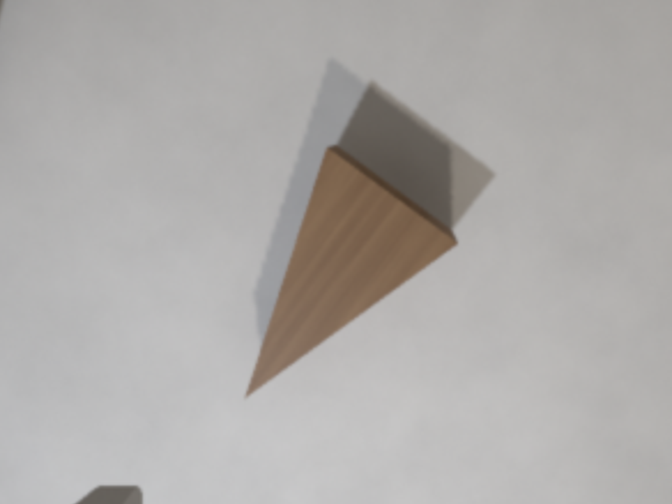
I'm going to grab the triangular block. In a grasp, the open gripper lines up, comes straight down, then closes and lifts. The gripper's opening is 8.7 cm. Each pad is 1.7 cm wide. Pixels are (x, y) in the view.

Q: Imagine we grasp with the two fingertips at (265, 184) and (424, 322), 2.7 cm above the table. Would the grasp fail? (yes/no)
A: no
